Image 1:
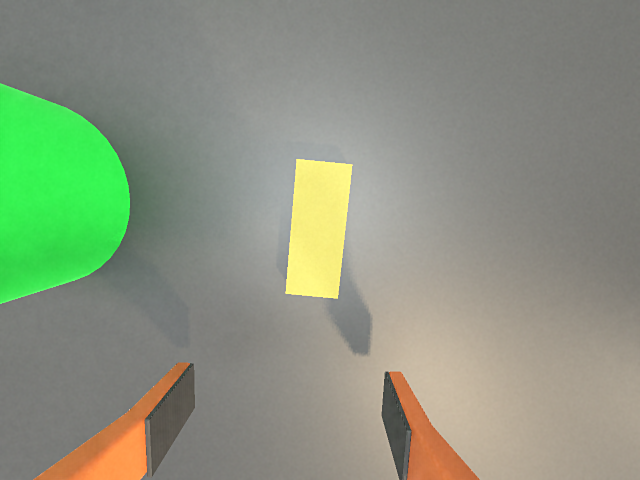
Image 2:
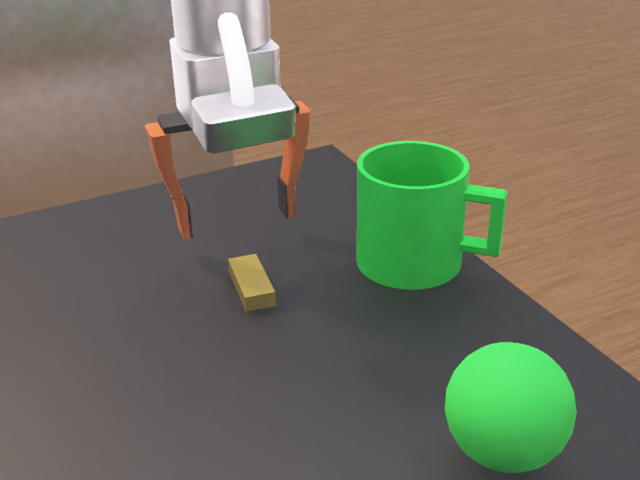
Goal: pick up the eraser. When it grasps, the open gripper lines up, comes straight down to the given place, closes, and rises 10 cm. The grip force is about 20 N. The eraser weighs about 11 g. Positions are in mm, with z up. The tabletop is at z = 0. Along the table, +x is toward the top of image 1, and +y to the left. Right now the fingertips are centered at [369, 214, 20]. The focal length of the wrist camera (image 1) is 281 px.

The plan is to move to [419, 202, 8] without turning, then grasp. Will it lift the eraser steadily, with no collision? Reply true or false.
true

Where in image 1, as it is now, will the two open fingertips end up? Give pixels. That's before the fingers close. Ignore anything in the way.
[229, 254] and [408, 262]

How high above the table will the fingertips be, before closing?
8 mm
